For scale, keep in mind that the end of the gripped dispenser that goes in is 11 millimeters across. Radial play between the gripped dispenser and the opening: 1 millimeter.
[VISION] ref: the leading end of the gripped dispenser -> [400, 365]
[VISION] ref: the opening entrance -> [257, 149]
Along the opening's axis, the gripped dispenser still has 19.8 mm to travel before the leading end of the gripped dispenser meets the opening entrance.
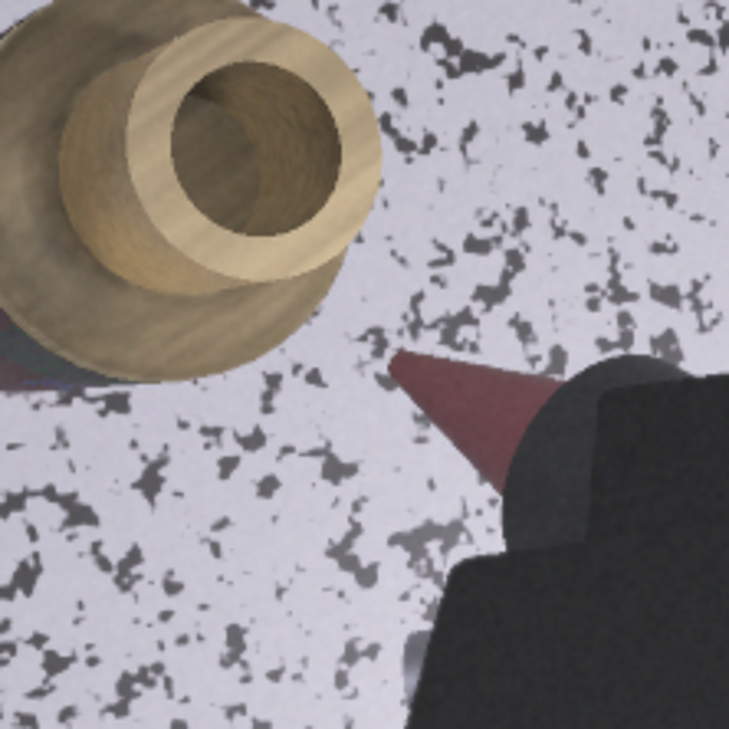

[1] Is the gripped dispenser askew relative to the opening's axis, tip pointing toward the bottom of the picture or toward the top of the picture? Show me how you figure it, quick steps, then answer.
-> Tip at [400, 365]
10 mm back along its center line: [491, 415]
If it were straight, that would be at [454, 361]
The difference has a component of 61.7 px toward the bottom of the picture
At about 15.39 px/mm, that's 61.7 / 15.39 = 4.0 mm
Its rear end leans asin(4.0 / 10) = 24° that way, so its tip points toward the top of the picture
Answer: Up

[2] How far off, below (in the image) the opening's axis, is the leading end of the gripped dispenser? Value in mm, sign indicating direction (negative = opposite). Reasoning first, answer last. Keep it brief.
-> Tip at [400, 365], opening at [257, 149]
Gap along the axis ≈ 19.8 mm
Pushed straight in, it lands at [310, 371]
Its miss has a component of 228.3 px toward the bottom of the picture
Scale that way ≈ 13.6 px/mm
Offset = 228.3 / 13.6 = 16.8 mm
Answer: 16.8

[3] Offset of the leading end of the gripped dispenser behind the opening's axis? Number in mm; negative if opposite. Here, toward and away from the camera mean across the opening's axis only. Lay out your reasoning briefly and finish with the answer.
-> Tip at [400, 365], opening at [257, 149]
Gap along the axis ≈ 19.8 mm
Pushed straight in, it lands at [310, 371]
Its miss has a component of 3.5 px away from the viewer
Scale that way ≈ 13.01 px/mm
Offset = 3.5 / 13.01 = 0.3 mm
Answer: 0.3

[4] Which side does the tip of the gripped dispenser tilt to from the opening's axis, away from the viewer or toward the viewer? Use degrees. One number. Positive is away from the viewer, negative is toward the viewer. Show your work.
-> Tip at [400, 365]
10 mm back along its center line: [491, 415]
If it were straight, that would be at [454, 361]
The difference has a component of 31.6 px away from the viewer
At about 14.42 px/mm, that's 31.6 / 14.42 = 2.2 mm
Its rear end leans asin(2.2 / 10) = 13° that way, so its tip points toward the viewer
Answer: -13

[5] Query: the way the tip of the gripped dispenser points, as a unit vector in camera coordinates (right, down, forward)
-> [-0.69, -0.37, 0.62]
